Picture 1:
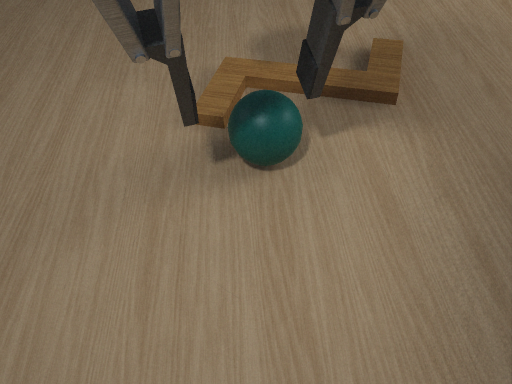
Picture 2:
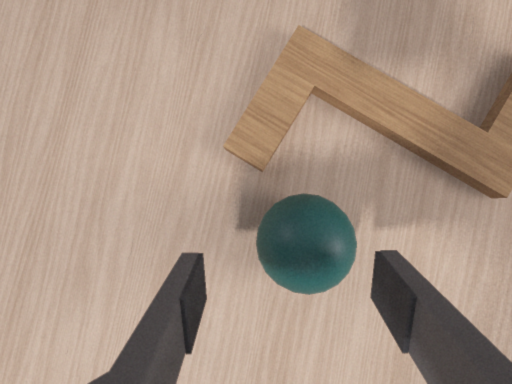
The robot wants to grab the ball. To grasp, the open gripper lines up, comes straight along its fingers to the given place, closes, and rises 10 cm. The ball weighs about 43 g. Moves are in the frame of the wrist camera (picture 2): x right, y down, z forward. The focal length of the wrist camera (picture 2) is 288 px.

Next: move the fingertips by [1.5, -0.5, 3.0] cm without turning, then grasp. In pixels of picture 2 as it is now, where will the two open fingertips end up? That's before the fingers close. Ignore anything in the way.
[244, 248] and [377, 247]

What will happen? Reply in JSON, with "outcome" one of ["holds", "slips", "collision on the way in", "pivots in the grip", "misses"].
{"outcome": "holds"}

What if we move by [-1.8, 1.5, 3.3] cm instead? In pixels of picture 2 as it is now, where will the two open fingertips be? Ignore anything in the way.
[182, 286] and [312, 285]

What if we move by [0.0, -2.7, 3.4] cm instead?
[216, 206] and [346, 204]

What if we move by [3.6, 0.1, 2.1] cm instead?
[286, 266] and [429, 264]

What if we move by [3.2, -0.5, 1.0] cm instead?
[281, 257] and [435, 255]

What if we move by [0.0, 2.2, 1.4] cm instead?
[211, 314] and [359, 313]
